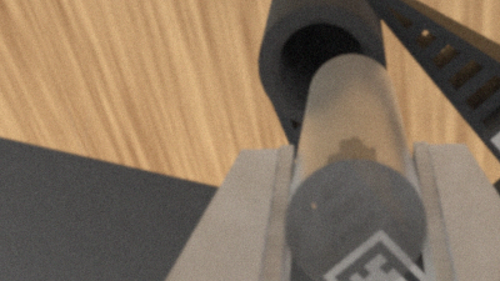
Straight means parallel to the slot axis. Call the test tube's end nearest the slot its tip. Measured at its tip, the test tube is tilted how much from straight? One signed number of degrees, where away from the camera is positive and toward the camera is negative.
+10°
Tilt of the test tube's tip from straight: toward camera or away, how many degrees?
Away, 10°
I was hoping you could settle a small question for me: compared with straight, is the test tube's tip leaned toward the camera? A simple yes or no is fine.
No
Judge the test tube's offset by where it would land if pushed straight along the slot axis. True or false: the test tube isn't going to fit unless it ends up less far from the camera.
True
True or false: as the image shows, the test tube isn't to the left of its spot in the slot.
True
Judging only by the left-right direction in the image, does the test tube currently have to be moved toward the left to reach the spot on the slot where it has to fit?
Yes
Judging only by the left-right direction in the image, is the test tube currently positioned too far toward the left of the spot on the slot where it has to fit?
No
